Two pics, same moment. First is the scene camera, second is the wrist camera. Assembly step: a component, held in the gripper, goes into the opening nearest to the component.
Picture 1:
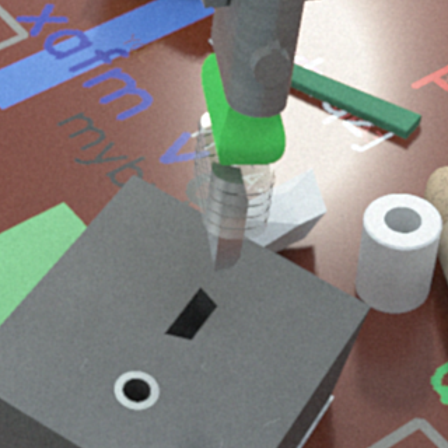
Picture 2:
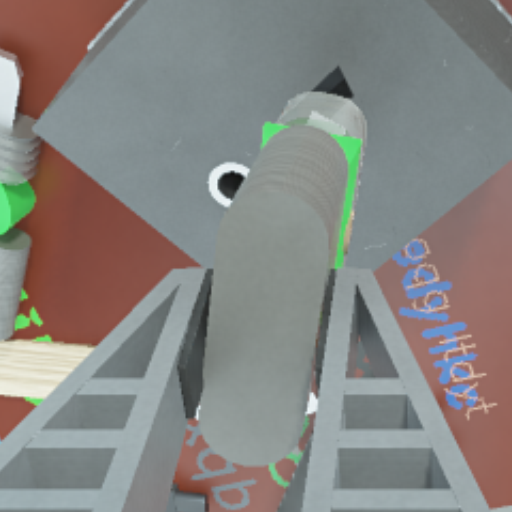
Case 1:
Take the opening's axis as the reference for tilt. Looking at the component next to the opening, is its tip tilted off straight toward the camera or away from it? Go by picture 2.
Its tip is tilted off away from the camera.
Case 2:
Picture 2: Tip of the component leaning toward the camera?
No
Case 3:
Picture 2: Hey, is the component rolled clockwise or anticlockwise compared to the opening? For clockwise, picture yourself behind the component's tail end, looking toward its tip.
anticlockwise
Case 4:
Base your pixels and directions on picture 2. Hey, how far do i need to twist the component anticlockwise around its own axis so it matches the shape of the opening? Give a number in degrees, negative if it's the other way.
-36
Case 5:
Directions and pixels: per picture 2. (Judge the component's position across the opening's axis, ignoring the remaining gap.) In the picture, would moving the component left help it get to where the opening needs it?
Yes
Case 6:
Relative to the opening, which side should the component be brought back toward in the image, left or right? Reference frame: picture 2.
Left
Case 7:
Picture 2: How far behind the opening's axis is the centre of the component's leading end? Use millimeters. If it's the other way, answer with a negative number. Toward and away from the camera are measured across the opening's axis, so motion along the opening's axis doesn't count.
-2
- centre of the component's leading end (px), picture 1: (220, 254)
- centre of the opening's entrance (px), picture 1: (193, 316)
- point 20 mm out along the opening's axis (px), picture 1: (205, 265)
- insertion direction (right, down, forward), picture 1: [-0.12, 0.53, 0.84]
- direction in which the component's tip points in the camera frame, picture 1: [-0.08, 0.69, 0.72]
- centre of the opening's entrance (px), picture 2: (319, 105)
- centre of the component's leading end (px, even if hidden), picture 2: (325, 154)
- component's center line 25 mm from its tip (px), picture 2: (310, 196)
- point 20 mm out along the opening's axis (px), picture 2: (308, 152)
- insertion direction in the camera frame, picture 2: [0.02, -0.59, 0.81]
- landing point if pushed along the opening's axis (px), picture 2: (336, 101)
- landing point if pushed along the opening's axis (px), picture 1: (206, 311)
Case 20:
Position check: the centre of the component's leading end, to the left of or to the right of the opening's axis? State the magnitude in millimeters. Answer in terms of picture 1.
3 mm right
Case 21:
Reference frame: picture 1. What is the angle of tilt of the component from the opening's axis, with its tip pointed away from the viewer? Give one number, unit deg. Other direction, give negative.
-11
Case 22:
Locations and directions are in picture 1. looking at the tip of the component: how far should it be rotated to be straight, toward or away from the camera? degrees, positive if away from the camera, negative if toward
+11°
